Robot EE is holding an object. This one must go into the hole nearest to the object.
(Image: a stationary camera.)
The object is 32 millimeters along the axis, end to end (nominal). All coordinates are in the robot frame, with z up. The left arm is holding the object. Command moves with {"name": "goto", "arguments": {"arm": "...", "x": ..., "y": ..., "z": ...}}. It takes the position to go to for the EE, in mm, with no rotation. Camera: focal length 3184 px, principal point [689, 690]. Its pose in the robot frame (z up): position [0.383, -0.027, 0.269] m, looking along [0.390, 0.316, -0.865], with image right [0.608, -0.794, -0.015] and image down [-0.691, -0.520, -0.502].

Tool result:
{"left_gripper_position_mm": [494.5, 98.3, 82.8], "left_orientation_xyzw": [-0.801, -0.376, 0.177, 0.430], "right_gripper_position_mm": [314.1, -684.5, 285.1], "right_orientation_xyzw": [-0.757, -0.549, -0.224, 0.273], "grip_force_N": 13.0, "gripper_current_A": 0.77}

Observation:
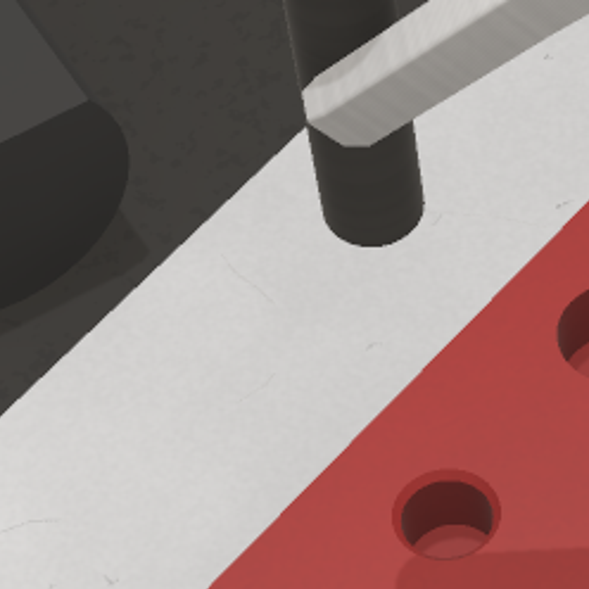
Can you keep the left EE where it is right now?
{"name": "goto", "arguments": {"arm": "left", "x": 494.5, "y": 98.3, "z": 82.8}}

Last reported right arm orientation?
[-0.757, -0.549, -0.224, 0.273]
